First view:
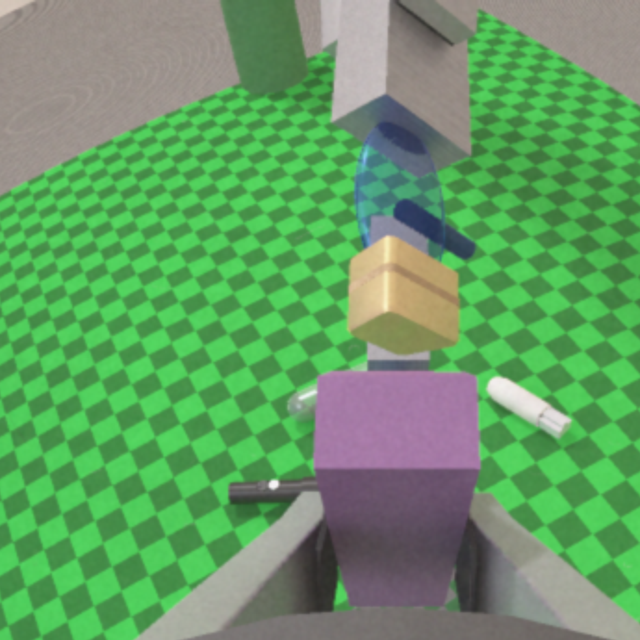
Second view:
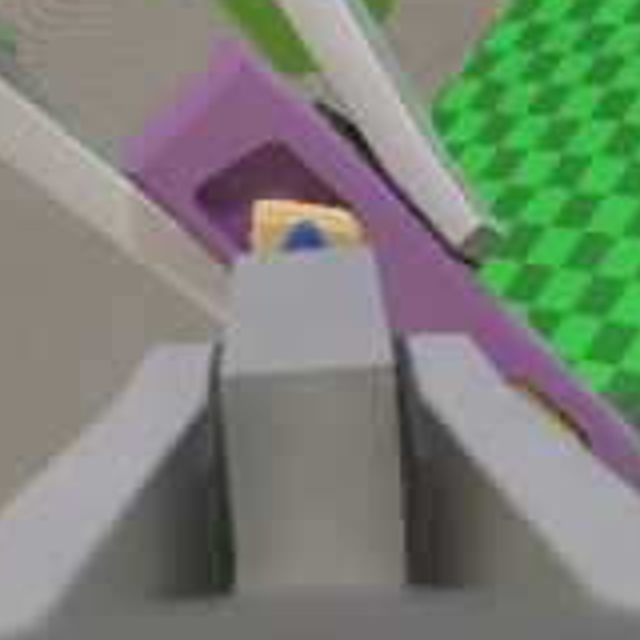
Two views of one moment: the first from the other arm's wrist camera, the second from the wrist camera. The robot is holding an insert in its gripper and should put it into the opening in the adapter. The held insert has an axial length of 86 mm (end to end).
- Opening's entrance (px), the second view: [281, 213]
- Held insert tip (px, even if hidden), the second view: [308, 271]
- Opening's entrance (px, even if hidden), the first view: [398, 422]
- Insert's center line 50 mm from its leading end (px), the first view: [403, 116]

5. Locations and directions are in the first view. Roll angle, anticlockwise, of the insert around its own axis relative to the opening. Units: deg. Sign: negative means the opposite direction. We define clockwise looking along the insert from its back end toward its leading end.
-41

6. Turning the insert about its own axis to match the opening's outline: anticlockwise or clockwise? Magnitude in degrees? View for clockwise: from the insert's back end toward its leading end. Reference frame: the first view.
Anticlockwise, 41°

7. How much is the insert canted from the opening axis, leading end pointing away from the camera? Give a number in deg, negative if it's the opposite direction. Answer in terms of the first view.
8

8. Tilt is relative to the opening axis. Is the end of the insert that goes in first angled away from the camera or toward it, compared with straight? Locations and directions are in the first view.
away
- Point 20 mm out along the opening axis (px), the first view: [398, 320]
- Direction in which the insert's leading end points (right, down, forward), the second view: [-0.06, -0.33, 0.94]
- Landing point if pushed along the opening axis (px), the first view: [399, 430]

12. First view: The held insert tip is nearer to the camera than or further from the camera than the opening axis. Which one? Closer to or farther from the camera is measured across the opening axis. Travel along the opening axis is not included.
Further

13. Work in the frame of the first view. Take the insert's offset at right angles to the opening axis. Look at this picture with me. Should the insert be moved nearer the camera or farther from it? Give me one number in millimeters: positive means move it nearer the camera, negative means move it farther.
+2.9 mm
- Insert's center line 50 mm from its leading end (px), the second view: [312, 391]

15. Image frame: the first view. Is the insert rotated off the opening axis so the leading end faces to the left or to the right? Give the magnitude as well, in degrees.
0°
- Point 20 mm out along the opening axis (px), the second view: [295, 259]
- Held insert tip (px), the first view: [399, 336]
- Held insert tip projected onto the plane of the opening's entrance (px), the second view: [294, 228]
